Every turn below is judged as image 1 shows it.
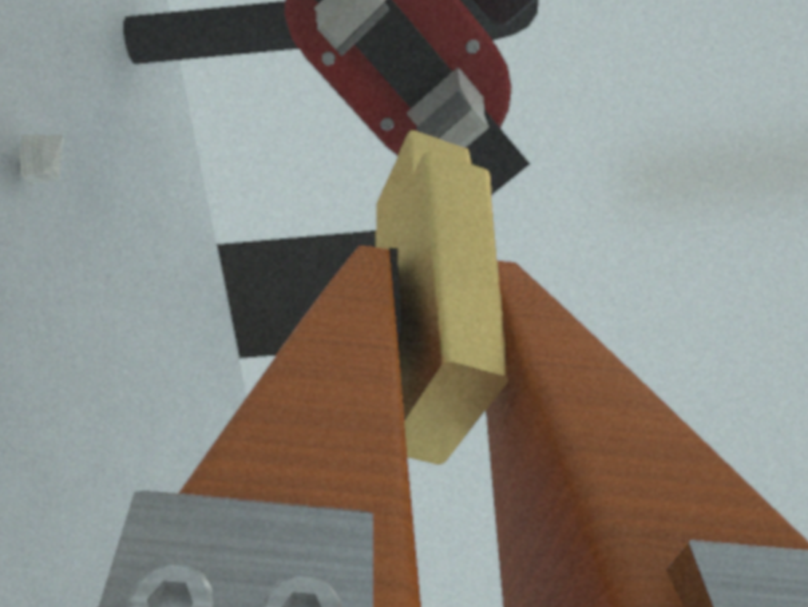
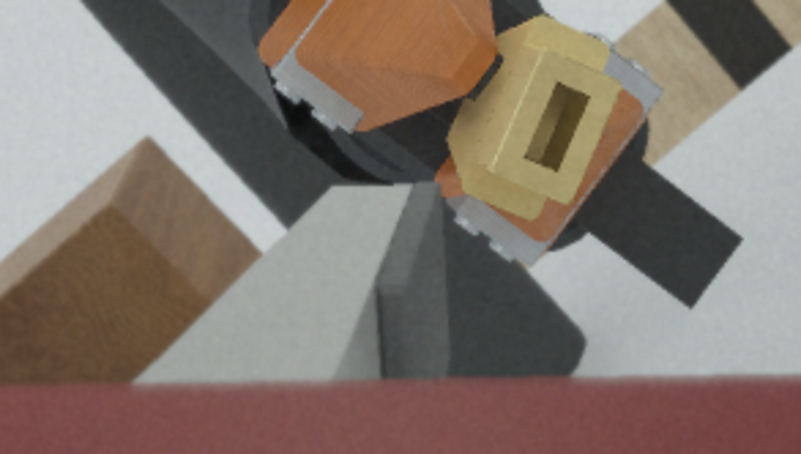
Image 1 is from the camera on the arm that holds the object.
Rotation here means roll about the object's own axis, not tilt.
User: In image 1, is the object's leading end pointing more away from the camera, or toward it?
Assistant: Away

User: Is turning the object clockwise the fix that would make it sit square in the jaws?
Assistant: No
